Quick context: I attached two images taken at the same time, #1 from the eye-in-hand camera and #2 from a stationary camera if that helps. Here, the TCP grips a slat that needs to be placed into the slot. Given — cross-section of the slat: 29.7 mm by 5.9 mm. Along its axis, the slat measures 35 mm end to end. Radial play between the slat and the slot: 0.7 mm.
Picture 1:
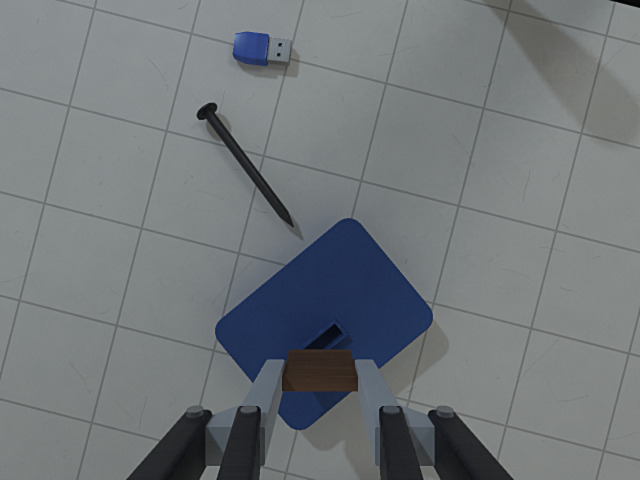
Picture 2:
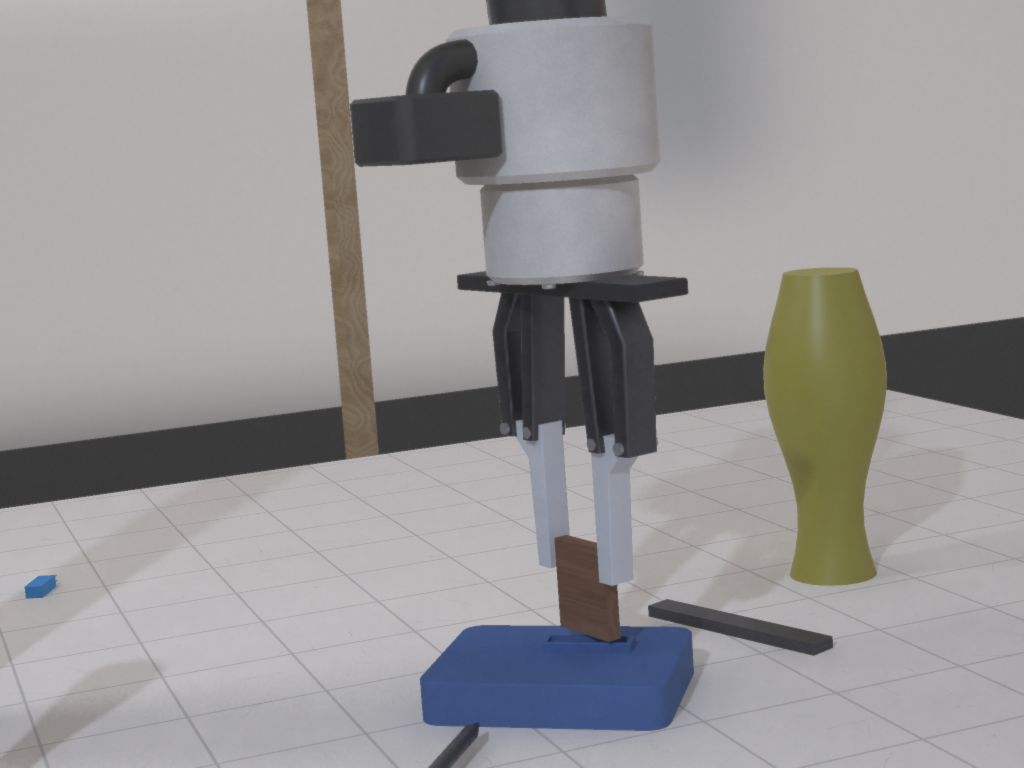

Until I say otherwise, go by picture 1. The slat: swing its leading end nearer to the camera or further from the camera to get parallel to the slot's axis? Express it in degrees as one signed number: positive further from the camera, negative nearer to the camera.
0
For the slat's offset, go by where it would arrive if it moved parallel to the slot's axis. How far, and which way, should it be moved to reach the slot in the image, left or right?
2.4 mm left
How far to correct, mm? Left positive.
2.4 mm
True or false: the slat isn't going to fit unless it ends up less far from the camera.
True
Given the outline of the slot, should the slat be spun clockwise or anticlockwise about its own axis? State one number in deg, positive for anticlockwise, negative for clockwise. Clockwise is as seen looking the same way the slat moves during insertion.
40
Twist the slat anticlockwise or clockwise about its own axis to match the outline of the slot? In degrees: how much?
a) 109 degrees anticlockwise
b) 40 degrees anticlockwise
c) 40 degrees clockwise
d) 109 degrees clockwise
b
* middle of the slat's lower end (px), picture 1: (320, 355)
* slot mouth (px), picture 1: (315, 349)
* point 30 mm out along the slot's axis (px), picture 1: (314, 370)
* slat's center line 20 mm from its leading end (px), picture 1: (320, 369)
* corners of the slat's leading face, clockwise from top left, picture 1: (289, 349), (350, 349), (350, 361), (289, 361)
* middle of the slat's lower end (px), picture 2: (590, 632)
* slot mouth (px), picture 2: (588, 639)
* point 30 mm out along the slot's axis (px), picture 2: (583, 562)
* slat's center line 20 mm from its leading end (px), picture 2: (586, 581)
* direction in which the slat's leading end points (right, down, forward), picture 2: [0.07, 0.99, 0.15]
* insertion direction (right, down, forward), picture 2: [0.07, 0.99, 0.16]
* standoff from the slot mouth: 1.4 mm
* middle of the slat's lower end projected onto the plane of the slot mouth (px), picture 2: (590, 636)
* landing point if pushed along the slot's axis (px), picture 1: (320, 354)
